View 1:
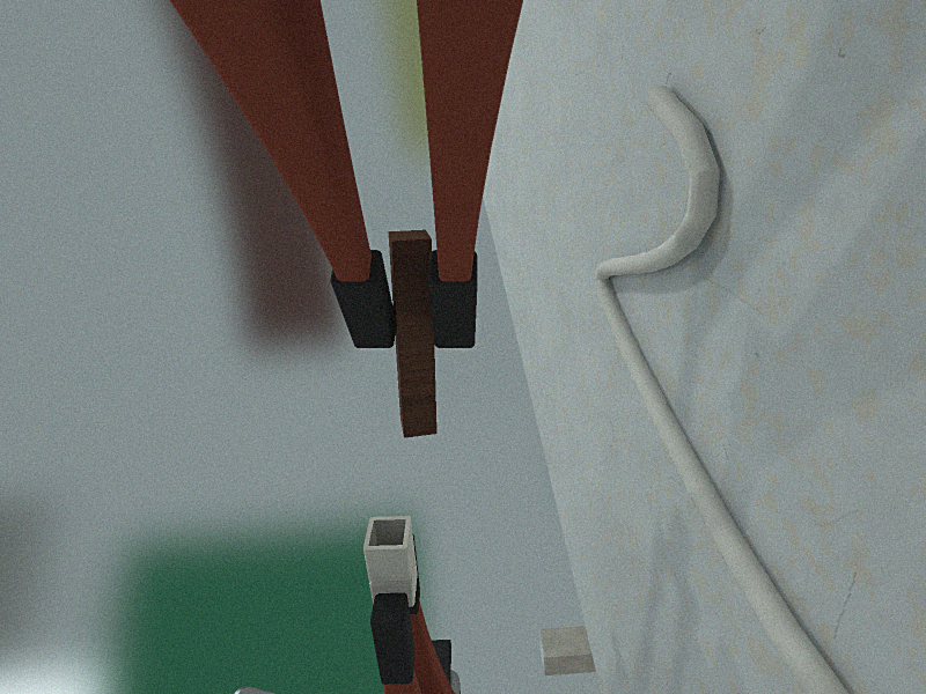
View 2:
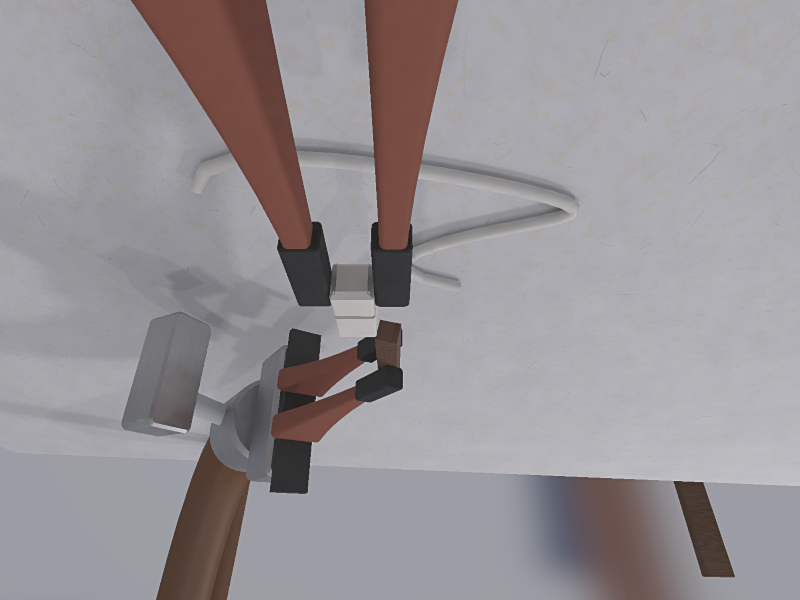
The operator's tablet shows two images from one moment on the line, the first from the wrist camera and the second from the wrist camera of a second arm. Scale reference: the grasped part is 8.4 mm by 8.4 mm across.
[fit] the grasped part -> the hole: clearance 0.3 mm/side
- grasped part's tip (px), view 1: (418, 426)
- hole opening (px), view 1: (387, 532)
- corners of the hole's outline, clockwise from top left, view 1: (373, 520), (406, 519), (402, 544), (368, 545)
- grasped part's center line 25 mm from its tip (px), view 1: (414, 339)
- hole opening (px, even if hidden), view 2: (358, 320)
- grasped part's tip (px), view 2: (388, 331)
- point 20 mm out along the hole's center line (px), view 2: (362, 346)
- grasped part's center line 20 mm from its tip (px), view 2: (388, 350)
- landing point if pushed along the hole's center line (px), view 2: (387, 293)
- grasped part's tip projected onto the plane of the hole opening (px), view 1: (426, 507)
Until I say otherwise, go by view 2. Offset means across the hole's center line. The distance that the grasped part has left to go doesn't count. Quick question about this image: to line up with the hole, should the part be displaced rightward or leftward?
It should be displaced leftward.
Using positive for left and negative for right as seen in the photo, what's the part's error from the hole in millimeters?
-9.8 mm
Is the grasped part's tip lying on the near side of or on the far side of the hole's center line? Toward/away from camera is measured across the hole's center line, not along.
far side
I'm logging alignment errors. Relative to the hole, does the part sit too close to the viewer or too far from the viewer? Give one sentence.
It sits too far from the viewer.
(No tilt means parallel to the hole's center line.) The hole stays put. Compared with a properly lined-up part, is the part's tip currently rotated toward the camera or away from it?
The tip is rotated 2° toward the camera.
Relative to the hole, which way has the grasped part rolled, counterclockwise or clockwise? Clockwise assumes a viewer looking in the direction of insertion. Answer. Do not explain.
counterclockwise
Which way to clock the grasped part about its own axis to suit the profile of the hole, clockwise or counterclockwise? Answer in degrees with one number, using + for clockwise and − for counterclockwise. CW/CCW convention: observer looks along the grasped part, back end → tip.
12
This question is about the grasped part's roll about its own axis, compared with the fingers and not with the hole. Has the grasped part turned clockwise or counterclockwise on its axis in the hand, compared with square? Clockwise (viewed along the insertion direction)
counterclockwise
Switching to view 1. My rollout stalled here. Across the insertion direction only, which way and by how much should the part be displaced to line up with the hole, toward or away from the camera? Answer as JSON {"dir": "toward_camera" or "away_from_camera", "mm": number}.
{"dir": "toward_camera", "mm": 6.9}
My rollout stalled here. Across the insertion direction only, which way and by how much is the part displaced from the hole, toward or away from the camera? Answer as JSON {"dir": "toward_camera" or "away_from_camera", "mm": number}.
{"dir": "away_from_camera", "mm": 6.9}
